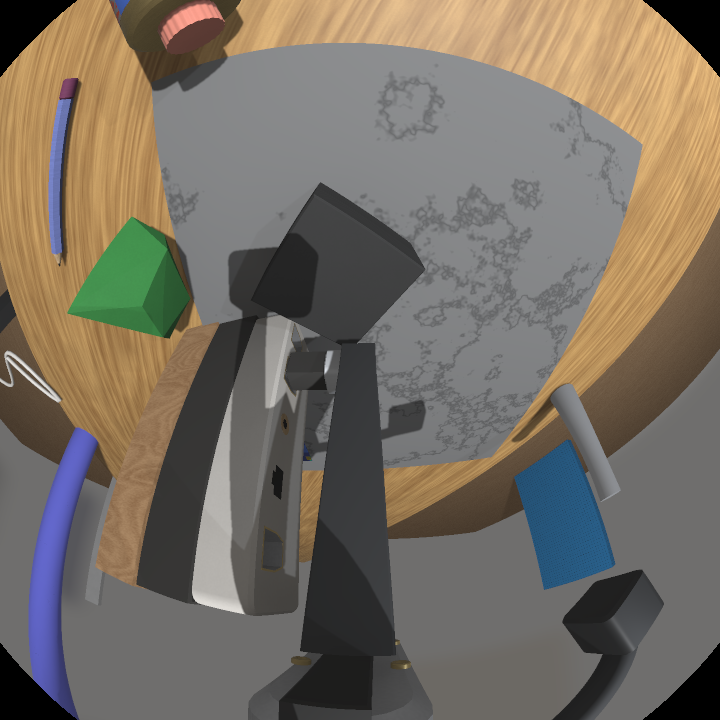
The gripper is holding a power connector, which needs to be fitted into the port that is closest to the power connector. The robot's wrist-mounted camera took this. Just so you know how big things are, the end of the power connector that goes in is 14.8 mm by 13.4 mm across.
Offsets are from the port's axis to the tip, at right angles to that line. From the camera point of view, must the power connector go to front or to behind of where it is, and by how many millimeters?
To behind, 2.4 mm

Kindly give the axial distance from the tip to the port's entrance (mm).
1.3 mm

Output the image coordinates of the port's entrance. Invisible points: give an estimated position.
(291, 377)

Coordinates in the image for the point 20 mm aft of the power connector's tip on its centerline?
(332, 372)

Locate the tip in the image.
(291, 373)

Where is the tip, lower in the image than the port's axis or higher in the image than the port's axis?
higher

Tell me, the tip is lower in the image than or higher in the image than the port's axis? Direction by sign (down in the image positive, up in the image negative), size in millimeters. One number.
-2.4

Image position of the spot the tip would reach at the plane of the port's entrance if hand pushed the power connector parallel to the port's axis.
(289, 373)

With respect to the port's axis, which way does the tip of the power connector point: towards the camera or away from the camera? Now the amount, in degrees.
towards, 2°

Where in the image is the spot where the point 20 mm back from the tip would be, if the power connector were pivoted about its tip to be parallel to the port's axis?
(331, 366)

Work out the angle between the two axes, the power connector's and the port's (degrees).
8°
